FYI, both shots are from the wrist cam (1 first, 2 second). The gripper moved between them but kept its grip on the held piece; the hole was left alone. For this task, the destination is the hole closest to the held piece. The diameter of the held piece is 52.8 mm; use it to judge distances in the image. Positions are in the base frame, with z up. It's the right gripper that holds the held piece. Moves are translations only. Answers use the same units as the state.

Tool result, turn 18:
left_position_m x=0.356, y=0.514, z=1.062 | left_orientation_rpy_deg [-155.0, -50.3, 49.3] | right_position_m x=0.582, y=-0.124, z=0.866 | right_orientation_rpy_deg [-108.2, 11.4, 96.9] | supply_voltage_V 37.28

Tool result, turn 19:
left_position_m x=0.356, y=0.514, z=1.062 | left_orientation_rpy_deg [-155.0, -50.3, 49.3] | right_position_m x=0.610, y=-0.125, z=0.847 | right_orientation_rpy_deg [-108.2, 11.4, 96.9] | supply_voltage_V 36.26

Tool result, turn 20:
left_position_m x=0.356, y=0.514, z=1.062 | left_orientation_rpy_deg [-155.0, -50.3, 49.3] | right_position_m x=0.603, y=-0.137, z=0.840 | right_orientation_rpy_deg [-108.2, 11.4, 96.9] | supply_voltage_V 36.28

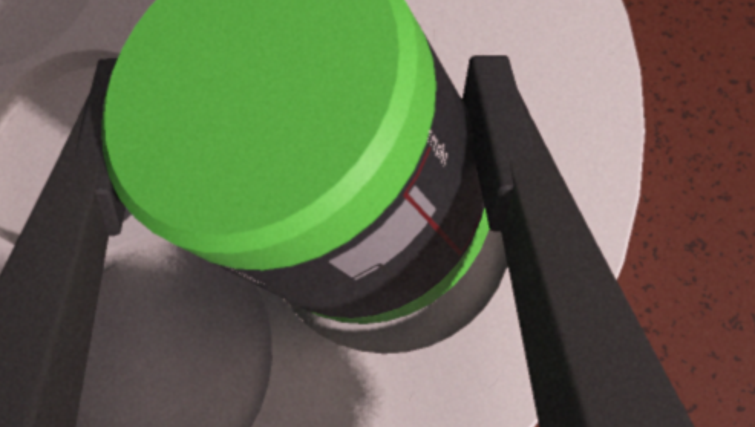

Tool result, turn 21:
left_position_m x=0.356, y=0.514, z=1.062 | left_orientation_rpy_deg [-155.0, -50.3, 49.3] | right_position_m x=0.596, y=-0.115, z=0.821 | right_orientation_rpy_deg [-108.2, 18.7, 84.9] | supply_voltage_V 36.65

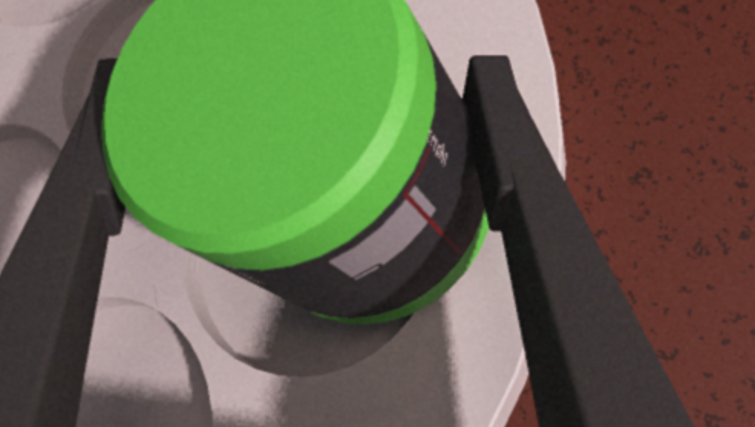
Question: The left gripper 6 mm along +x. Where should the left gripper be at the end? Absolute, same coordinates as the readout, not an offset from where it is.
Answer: x=0.362, y=0.514, z=1.062
